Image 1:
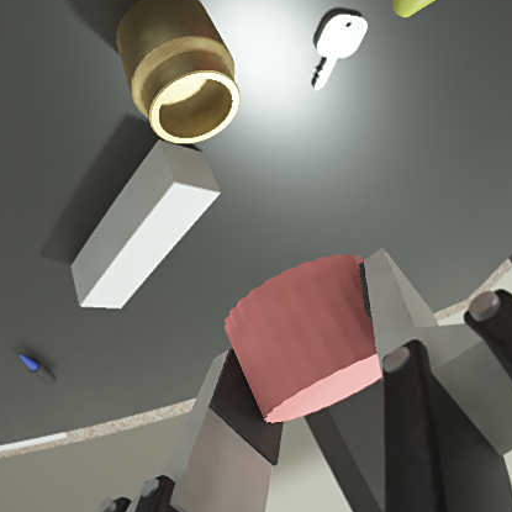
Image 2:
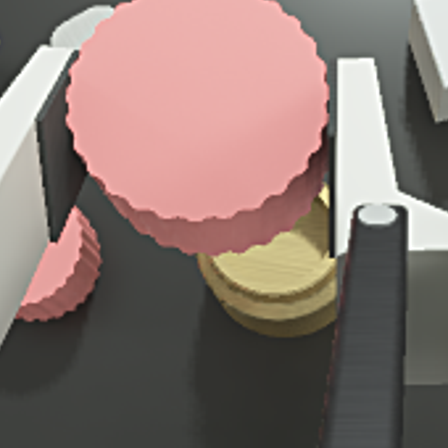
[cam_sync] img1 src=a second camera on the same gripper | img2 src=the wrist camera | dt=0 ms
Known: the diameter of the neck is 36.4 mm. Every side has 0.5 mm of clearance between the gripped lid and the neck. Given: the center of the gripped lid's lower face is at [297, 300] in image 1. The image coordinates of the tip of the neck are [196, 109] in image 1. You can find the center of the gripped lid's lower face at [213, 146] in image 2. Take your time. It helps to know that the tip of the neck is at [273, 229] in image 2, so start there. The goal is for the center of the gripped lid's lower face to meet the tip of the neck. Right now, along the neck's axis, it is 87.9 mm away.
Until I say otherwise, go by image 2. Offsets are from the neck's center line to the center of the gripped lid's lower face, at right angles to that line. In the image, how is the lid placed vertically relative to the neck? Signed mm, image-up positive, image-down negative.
-5.1 mm
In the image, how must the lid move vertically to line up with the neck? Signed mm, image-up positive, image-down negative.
+5.1 mm
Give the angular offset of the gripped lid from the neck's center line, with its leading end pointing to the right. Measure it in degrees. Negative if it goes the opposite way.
0
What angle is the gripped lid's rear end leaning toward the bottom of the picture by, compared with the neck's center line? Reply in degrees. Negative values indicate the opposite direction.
0
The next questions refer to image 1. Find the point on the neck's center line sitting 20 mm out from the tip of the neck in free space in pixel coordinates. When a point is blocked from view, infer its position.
[212, 146]
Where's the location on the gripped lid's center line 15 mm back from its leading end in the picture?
[321, 347]
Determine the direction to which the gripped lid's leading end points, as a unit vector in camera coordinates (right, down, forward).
[-0.43, -0.74, 0.52]
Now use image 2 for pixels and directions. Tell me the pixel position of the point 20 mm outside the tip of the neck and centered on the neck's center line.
[269, 210]
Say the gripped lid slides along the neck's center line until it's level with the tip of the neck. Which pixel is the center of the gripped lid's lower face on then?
[250, 246]
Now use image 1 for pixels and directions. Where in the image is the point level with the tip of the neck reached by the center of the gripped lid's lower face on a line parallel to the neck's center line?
[199, 94]
